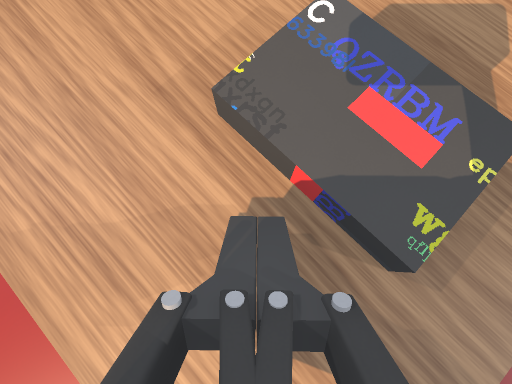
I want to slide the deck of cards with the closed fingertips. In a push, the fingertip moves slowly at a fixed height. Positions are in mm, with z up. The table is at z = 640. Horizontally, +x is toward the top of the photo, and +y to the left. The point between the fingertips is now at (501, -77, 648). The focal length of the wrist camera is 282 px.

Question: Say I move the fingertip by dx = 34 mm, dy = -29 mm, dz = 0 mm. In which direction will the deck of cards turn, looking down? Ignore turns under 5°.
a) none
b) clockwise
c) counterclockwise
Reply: a
